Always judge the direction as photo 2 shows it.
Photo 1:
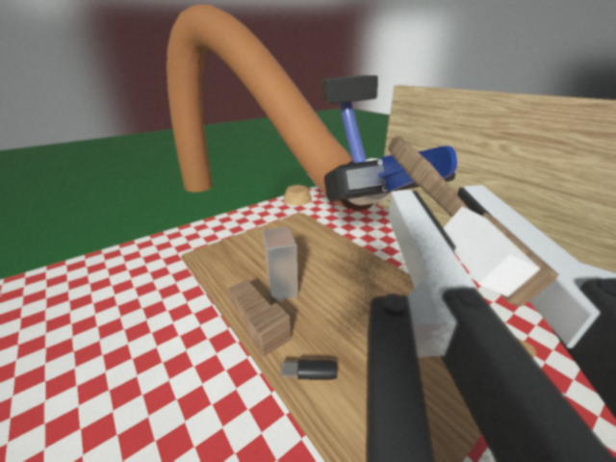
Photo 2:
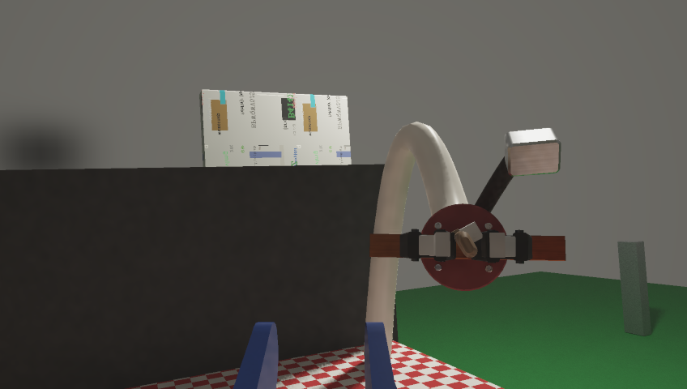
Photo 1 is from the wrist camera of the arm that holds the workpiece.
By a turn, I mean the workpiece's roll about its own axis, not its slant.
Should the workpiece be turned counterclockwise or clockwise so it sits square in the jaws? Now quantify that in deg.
Clockwise, 30 deg
